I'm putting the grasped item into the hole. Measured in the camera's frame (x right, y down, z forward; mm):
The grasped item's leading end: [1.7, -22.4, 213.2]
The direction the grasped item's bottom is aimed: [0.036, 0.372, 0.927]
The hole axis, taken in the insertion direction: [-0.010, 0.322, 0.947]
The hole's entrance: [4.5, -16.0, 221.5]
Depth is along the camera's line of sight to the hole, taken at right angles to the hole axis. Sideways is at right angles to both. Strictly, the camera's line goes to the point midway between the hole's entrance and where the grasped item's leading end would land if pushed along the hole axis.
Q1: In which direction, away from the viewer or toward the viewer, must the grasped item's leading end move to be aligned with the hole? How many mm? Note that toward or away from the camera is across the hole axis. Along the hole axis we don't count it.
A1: Toward, 3 mm
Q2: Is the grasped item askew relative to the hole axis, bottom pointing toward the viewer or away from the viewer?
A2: Toward
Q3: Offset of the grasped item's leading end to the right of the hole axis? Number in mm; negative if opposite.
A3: -3
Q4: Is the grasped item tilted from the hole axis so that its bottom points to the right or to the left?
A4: Right
